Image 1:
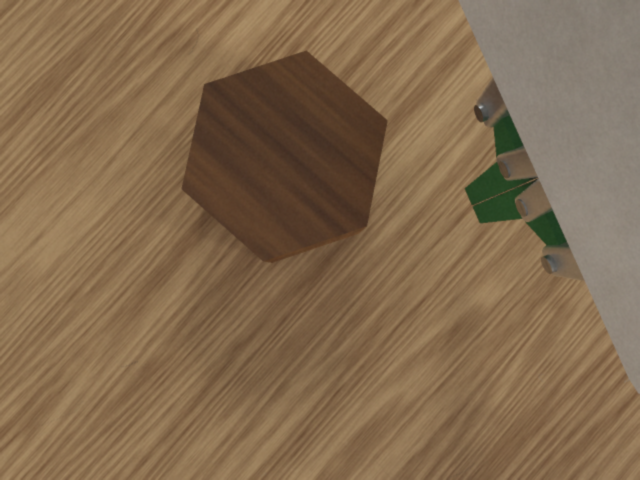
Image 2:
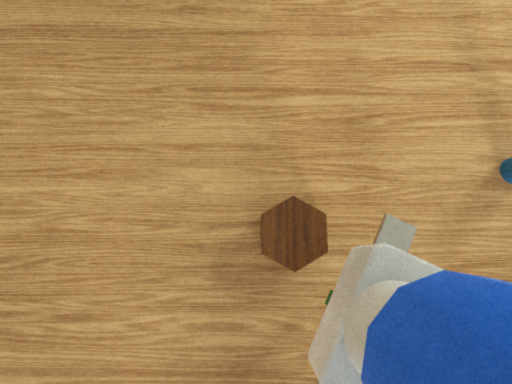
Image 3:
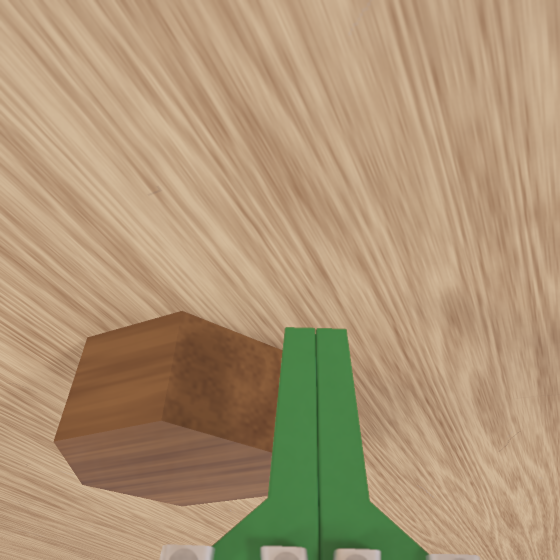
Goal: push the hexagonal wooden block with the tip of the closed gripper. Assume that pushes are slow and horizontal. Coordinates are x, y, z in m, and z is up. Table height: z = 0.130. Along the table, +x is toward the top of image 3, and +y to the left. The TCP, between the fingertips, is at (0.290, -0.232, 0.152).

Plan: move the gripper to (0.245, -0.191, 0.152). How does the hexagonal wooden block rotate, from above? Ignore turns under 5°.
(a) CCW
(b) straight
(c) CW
a

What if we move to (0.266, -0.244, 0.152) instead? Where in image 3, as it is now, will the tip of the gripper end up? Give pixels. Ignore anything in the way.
(356, 395)
